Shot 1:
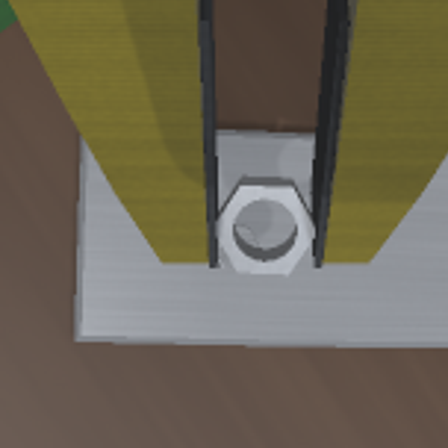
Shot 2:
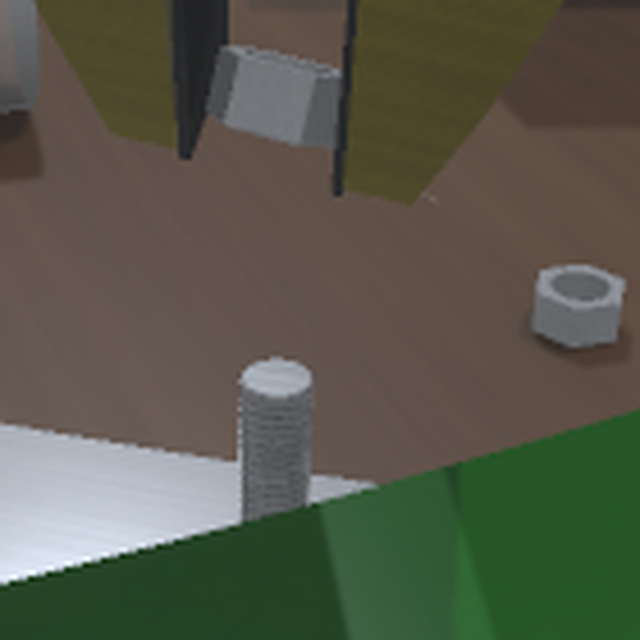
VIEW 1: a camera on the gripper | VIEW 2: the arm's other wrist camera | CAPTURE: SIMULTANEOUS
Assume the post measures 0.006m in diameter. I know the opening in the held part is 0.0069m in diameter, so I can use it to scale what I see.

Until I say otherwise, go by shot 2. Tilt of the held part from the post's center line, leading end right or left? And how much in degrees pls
Left, 13 degrees
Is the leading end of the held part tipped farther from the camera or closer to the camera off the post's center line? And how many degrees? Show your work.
If it were straight, the held part would be seen about 67° from end-on
It's seen about 82° from end-on
Its rear end leans 82 - 67 = 15° farther from the camera, so its leading end points closer to the camera
Answer: Closer, 15 degrees
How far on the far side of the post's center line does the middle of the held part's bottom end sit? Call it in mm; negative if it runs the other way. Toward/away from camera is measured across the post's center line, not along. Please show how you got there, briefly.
Leading end at x=274, y=130, post at x=276, y=377
Gap along the axis ≈ 22.5 mm
Pushed straight on, it lands at x=270, y=392
Its miss has a component of 15.8 px closer to the camera
Scale that way ≈ 6.64 px/mm
Offset = 15.8 / 6.64 = 2.4 mm
Answer: -2.4
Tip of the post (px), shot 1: x=236, y=245
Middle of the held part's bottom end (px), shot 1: x=265, y=218
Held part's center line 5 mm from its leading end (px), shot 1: x=265, y=230
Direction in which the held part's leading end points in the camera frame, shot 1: [0.03, -0.28, 0.96]
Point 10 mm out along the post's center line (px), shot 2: x=279, y=267
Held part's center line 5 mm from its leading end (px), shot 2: x=290, y=63
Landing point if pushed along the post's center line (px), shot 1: x=236, y=227
